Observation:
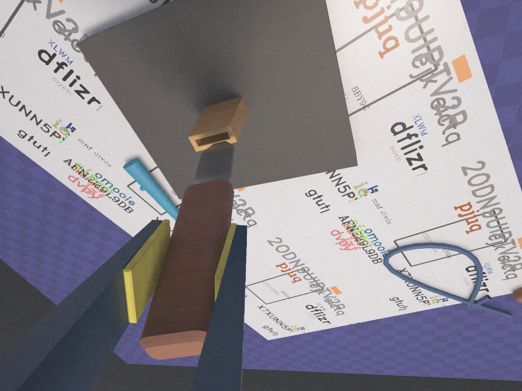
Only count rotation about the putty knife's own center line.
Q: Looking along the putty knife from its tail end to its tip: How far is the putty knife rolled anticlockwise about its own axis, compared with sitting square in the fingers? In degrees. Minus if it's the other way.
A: 17
